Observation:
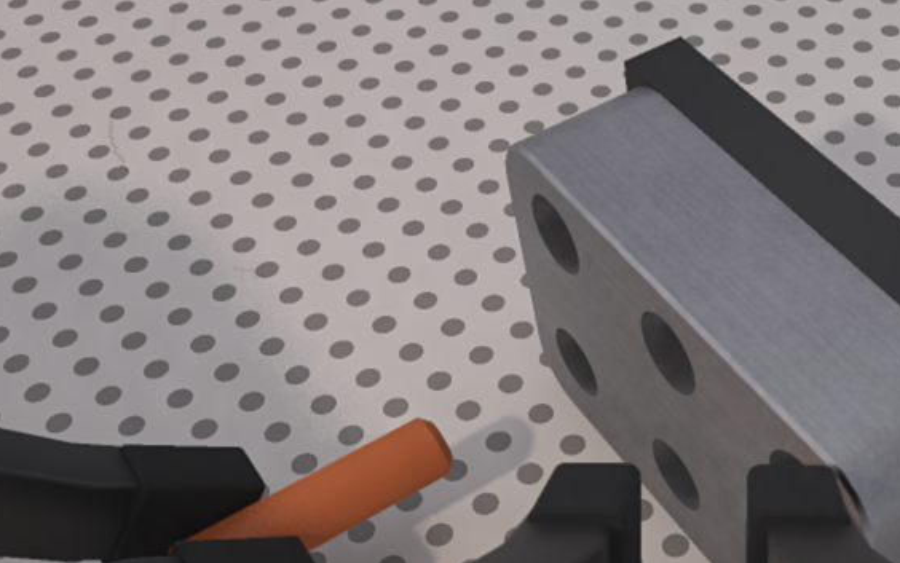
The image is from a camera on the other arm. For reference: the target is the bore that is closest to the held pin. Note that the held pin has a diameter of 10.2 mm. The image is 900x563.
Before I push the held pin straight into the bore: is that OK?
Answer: Yes. It's lined up and straight, so slide it straight in.

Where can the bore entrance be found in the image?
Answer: (576, 362)

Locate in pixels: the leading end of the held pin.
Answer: (441, 441)

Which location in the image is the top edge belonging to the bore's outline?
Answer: (557, 328)

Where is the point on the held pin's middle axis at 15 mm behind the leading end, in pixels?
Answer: (355, 488)

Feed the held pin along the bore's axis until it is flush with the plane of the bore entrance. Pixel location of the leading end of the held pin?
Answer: (579, 366)

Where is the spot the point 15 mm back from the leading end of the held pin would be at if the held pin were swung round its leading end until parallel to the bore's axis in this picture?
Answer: (355, 488)
